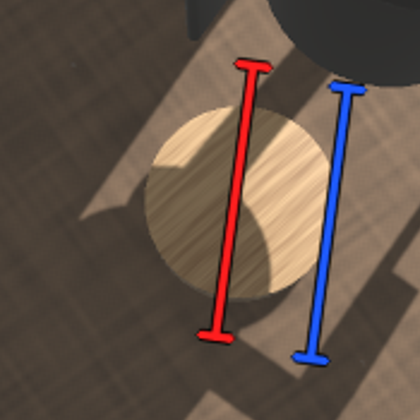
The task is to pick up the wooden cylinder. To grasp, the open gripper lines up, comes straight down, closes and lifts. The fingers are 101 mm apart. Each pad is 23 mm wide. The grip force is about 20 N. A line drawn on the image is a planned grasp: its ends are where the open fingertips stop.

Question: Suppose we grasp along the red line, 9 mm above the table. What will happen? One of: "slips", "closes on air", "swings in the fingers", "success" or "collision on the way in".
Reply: success
